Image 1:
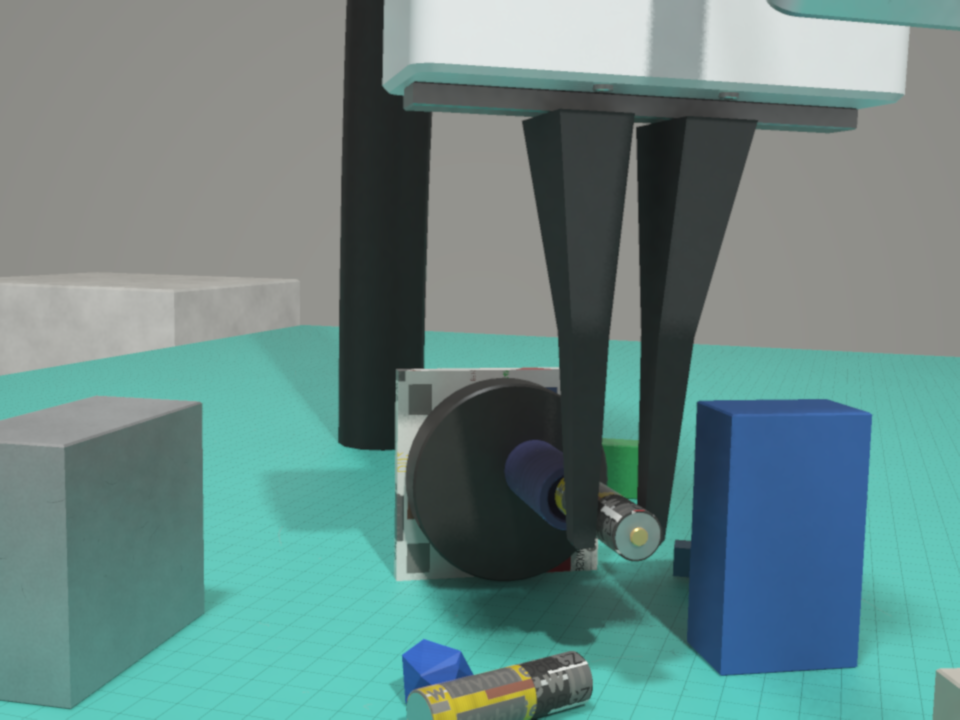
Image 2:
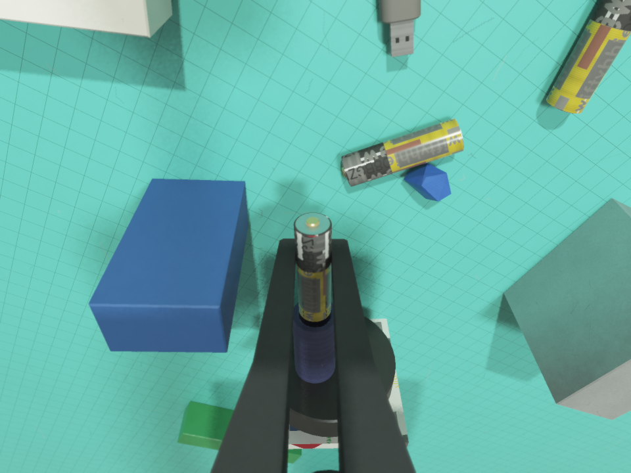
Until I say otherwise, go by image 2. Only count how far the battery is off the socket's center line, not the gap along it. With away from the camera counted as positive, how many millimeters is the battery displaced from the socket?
-2.5 mm

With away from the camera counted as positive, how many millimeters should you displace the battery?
2.5 mm

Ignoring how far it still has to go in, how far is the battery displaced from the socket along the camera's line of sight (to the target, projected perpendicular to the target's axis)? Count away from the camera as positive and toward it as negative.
-2.5 mm
